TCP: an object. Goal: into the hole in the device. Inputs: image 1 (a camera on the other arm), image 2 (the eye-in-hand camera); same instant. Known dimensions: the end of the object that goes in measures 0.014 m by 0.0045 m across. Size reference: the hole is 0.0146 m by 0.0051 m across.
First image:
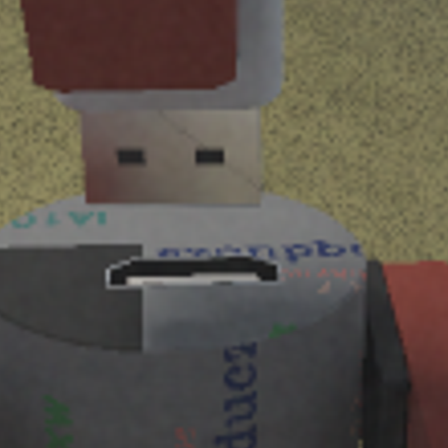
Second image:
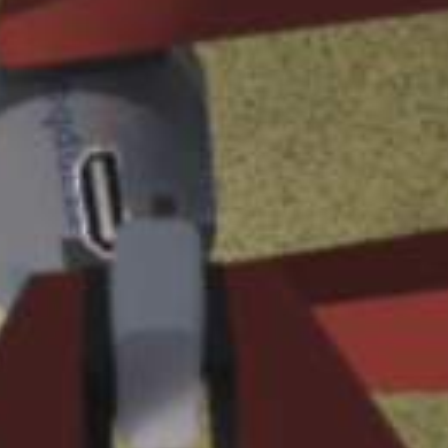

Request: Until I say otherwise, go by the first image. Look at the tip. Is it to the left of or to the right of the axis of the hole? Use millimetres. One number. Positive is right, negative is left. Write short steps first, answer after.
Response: Tip at [175, 195], hole at [193, 270]
Gap along the axis ≈ 9.8 mm
Pushed straight in, it lands at [178, 304]
Its miss has a component of 15.2 px left
Scale that way ≈ 11.73 px/mm
Offset = 15.2 / 11.73 = 1.3 mm
Final answer: -1.3

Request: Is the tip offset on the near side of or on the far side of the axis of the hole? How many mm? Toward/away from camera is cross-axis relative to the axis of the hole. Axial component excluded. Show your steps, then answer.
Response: The first image: tip at [175, 195], hole at [193, 270]
The second image: tip at [154, 244], hole at [102, 203]
Let g be the gap along the axis, d the offset away from the first image's camera, and s the offset to the right in the first image
s ≈ -1.3 mm
In the first image it looks 6.1 mm out along the axis: 0.9 g + 0.43 d = 6.1
In the second image it looks 6.7 mm across the axis (right is positive): -0.98 d - 0.19 s = 6.7
Solving: g = 9.9 mm, d = -6.6 mm
Final answer: 6.6 mm to the near side

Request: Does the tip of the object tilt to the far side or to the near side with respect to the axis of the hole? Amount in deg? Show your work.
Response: Tip at [175, 195]
10 mm back along its center line: [169, 78]
If it were straight, that would be at [172, 77]
The difference has a component of 0.5 px to the near side
At about 4.11 px/mm, that's 0.5 / 4.11 = 0.1 mm
Its back end leans asin(0.1 / 10) = 1° that way, so its tip points to the far side
Final answer: 1° to the far side

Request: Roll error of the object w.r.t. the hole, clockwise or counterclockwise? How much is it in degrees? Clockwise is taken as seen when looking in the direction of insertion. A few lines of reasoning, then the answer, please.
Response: Across its tip, its midline runs from [90, 195] to [262, 195]
Matched to the hole, that would run from [89, 200] to [262, 191]
So it's rolled about 7° clockwise
Final answer: 7° clockwise

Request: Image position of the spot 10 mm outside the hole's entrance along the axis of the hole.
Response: [190, 163]

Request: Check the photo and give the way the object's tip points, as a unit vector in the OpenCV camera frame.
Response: [0.06, 0.89, 0.45]

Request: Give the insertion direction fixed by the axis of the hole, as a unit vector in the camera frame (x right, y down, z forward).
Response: [0.03, 0.89, 0.44]

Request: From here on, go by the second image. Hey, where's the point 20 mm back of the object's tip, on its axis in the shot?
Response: [157, 335]

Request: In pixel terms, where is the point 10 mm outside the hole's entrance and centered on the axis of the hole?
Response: [99, 240]

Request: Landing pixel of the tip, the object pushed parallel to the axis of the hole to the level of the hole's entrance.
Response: [155, 208]

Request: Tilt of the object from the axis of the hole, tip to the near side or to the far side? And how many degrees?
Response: 1° to the near side
